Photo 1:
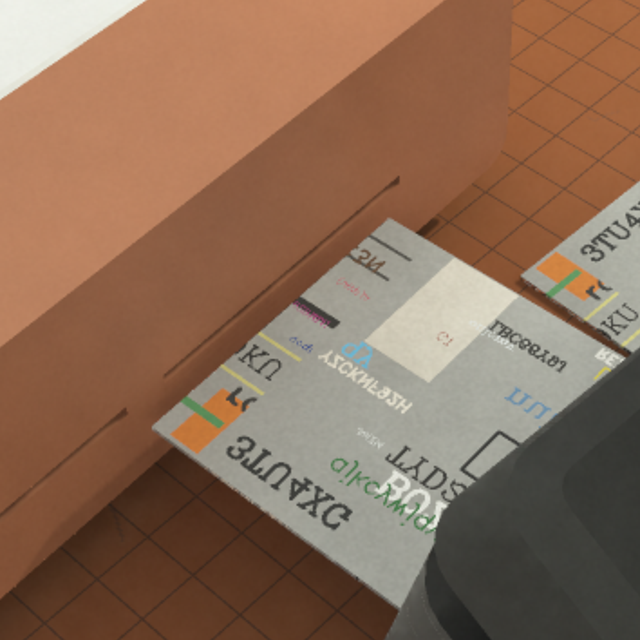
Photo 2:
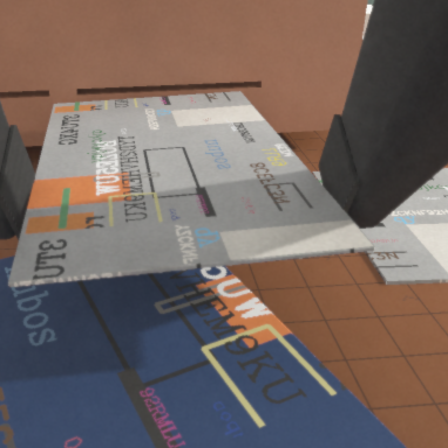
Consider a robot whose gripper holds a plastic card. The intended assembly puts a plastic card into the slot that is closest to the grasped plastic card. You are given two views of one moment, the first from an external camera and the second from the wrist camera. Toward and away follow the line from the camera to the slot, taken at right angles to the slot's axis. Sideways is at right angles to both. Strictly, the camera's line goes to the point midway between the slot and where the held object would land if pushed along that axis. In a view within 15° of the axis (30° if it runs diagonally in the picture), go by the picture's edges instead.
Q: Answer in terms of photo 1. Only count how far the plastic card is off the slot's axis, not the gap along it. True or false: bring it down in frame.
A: False

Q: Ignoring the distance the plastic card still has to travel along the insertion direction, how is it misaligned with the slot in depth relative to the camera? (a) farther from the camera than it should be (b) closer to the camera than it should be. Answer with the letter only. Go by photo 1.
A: b
